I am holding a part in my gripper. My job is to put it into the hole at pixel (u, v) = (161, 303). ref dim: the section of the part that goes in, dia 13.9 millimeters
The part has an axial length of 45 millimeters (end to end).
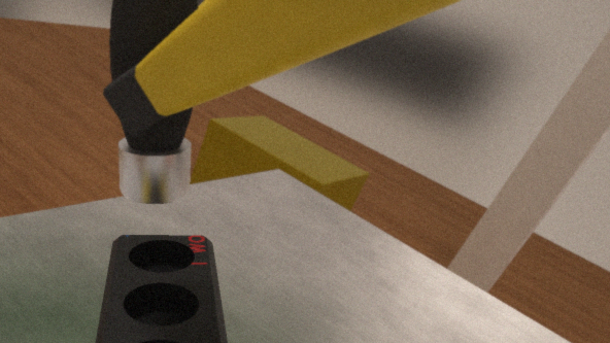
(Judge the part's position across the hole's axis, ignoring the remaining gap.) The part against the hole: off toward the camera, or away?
away
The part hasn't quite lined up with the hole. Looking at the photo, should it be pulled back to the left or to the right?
It should be pulled back to the right.
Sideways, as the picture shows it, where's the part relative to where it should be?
Too far left
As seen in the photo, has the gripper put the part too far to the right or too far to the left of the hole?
It has put it too far to the left.
